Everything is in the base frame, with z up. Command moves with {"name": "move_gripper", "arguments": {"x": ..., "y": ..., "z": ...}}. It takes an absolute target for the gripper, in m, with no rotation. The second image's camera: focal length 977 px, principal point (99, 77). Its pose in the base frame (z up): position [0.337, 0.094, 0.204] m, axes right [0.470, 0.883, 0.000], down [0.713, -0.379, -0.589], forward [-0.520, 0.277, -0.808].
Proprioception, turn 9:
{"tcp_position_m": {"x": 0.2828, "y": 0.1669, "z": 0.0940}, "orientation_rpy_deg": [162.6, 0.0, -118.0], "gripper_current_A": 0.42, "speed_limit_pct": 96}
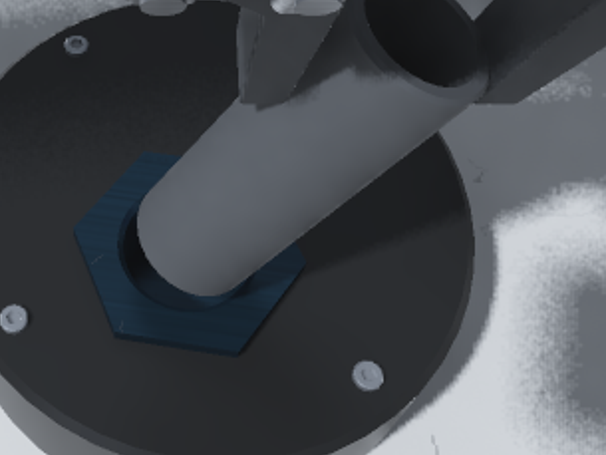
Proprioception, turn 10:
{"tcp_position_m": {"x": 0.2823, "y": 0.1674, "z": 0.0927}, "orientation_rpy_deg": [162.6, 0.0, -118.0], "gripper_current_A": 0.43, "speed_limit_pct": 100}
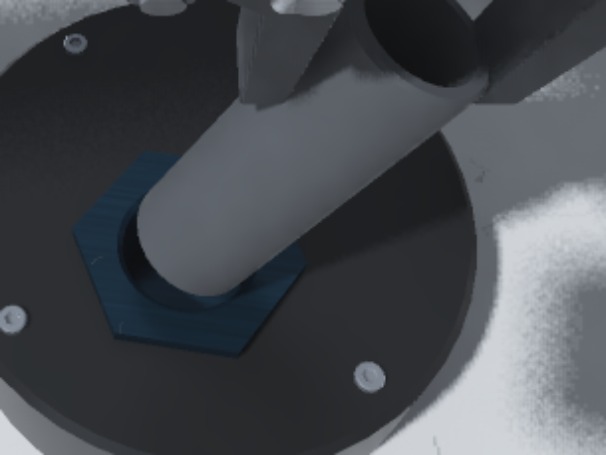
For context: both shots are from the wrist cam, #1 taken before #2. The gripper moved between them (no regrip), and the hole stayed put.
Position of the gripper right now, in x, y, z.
{"x": 0.2823, "y": 0.1674, "z": 0.0927}
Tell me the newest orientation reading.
[162.6, 0.0, -118.0]
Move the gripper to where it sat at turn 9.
{"name": "move_gripper", "arguments": {"x": 0.2828, "y": 0.1669, "z": 0.0940}}
